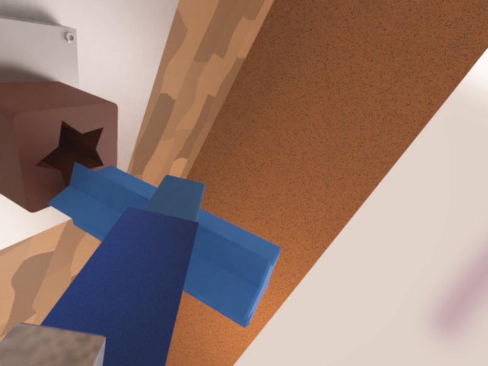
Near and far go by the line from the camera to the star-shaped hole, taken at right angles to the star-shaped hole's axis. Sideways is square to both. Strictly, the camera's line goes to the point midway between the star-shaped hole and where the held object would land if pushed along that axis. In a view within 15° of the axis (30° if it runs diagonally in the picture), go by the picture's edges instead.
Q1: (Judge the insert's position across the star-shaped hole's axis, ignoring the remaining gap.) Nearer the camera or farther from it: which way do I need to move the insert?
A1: Nearer the camera.
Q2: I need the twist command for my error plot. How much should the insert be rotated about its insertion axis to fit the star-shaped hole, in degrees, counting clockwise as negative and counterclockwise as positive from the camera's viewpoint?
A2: 4.6°
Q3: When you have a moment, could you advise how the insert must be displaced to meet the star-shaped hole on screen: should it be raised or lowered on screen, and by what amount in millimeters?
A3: Raised, 17.0 mm
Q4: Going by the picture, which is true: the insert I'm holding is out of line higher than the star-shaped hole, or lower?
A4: lower
